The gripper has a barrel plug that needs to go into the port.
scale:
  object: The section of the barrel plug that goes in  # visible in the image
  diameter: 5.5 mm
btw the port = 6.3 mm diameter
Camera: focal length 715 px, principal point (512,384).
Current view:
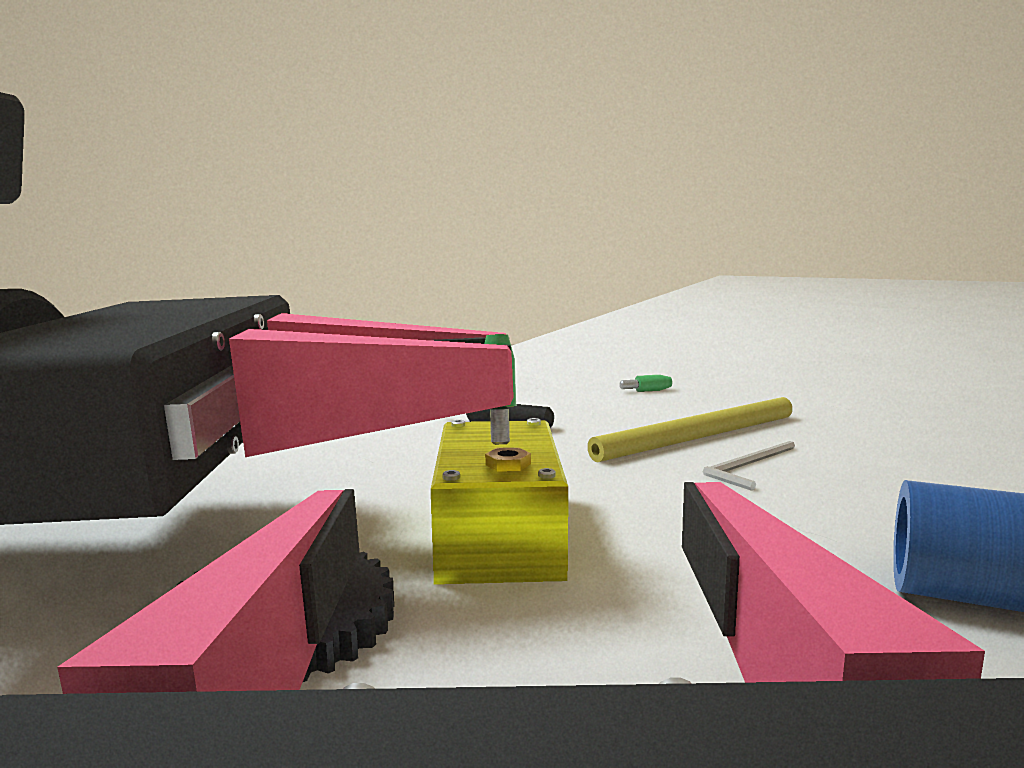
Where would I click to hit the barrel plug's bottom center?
(500,444)
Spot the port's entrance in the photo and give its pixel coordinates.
(508,453)
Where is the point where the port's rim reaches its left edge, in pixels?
(497,453)
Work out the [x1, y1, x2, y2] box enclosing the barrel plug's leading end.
[493, 444, 507, 444]
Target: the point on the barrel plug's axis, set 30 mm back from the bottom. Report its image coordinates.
(497,341)
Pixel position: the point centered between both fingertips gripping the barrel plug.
(511,366)
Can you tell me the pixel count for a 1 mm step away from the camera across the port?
1.1
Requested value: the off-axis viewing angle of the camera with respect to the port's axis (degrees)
72°
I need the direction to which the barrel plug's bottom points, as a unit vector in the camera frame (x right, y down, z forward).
[0.03, 1.00, -0.04]
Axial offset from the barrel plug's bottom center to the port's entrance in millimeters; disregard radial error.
3.2 mm
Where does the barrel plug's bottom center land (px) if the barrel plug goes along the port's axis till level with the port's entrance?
(500,454)
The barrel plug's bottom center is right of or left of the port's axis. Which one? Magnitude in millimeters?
left, 2.2 mm
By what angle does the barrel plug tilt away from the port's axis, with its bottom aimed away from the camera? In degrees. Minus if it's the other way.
-15
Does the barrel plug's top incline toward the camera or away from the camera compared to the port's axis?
away
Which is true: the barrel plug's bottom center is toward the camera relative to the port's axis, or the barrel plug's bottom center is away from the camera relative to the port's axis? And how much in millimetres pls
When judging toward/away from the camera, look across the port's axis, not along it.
toward, 1.1 mm
